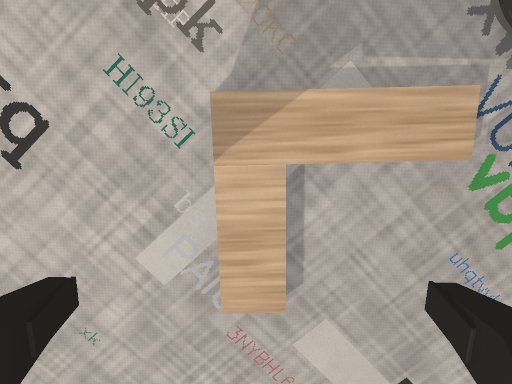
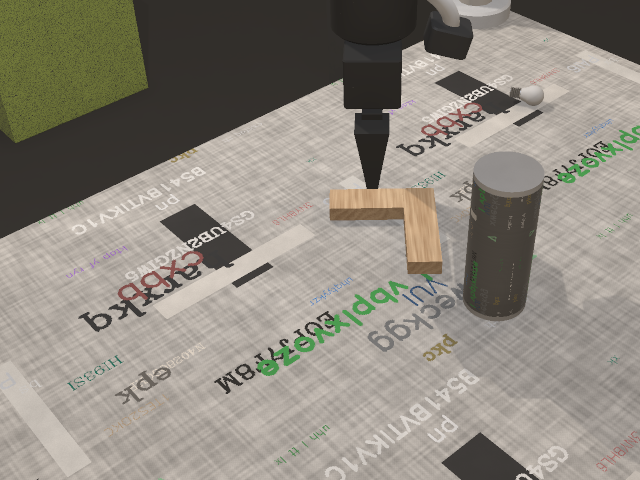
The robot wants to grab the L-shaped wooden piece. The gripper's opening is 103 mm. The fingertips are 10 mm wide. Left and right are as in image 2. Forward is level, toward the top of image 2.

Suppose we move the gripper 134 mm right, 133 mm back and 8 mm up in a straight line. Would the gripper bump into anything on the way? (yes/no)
yes
